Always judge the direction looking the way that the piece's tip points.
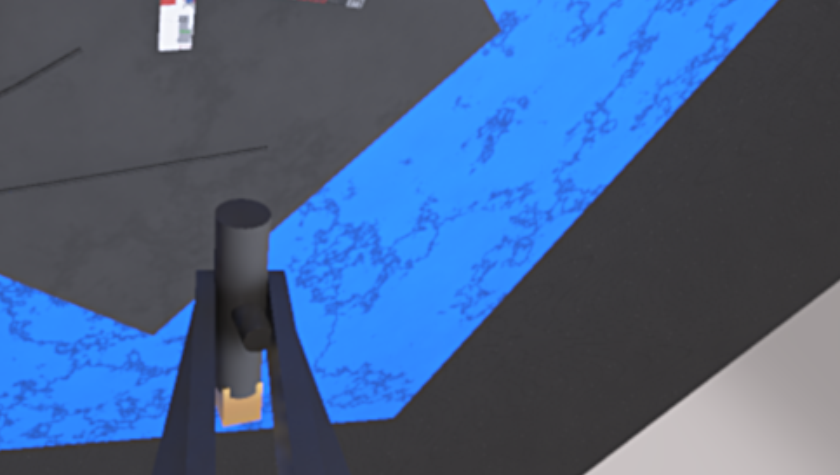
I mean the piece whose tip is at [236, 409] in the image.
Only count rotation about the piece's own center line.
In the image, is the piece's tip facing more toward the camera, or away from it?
Away
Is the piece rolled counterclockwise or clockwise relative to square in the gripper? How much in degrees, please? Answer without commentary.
14° counterclockwise
